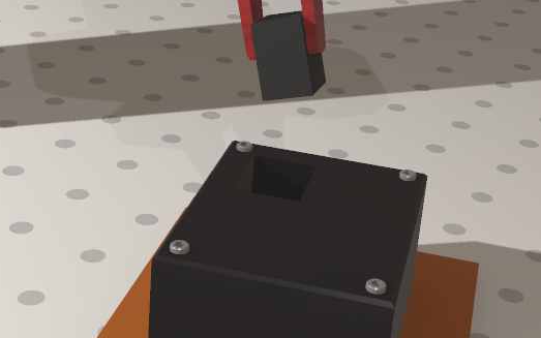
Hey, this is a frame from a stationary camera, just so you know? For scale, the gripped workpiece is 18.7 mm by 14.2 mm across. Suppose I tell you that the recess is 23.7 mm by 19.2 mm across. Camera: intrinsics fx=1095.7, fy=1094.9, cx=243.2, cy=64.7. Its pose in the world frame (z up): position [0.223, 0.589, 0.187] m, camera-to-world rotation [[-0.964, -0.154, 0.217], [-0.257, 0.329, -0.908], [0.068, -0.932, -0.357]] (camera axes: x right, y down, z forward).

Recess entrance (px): (276, 177)
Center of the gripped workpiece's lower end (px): (295, 91)
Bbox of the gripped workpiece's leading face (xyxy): [262, 82, 326, 101]
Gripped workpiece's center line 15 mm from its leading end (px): (286, 39)
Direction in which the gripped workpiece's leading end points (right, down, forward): [0.16, 0.98, 0.14]
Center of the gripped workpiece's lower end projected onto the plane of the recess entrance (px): (286, 182)

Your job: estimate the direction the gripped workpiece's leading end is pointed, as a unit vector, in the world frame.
[-0.27, 0.16, -0.95]

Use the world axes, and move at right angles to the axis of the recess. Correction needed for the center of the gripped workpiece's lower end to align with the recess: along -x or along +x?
+x

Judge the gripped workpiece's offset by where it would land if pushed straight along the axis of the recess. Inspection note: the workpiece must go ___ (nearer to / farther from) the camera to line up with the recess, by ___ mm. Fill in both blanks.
Farther from, 2.4 mm

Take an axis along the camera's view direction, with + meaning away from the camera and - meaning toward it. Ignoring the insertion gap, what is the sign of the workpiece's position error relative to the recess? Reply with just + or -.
-

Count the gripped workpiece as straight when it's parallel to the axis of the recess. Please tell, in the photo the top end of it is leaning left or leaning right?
left

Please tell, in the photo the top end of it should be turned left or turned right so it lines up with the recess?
right

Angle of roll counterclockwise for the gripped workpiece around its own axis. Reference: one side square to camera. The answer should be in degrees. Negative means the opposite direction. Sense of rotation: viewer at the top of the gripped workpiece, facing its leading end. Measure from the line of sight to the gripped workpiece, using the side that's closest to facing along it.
-14

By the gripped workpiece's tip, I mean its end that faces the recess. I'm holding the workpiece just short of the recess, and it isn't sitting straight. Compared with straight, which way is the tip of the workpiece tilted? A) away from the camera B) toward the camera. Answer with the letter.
B
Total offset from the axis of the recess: 4.0 mm
